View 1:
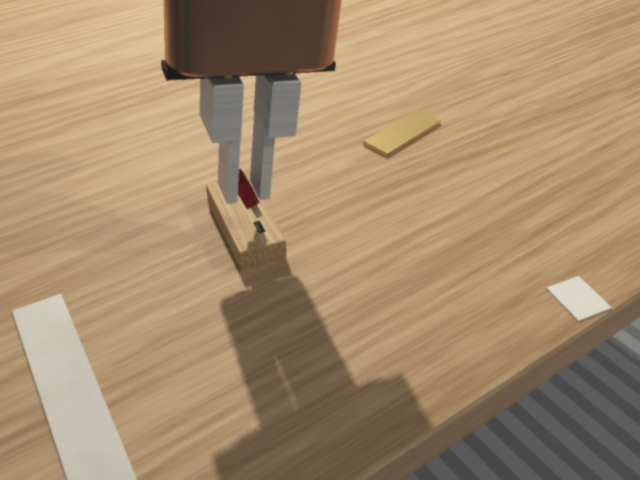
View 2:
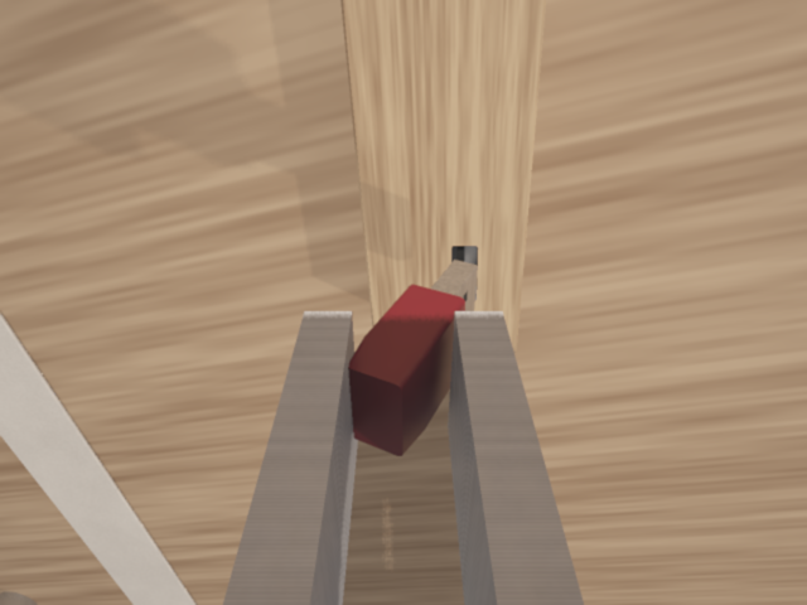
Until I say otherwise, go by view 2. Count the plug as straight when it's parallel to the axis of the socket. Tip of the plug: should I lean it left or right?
Left.
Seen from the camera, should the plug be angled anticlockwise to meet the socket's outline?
Yes
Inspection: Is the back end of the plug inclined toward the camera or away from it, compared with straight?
The back end is inclined 2° away from the camera.
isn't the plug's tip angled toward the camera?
yes
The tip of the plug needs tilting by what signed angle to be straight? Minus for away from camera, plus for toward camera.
-2°
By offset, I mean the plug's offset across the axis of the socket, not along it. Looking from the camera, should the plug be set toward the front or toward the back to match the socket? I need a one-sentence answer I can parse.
It should be set toward the back.
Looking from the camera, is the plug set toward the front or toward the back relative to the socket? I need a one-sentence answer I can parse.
It is set toward the front.
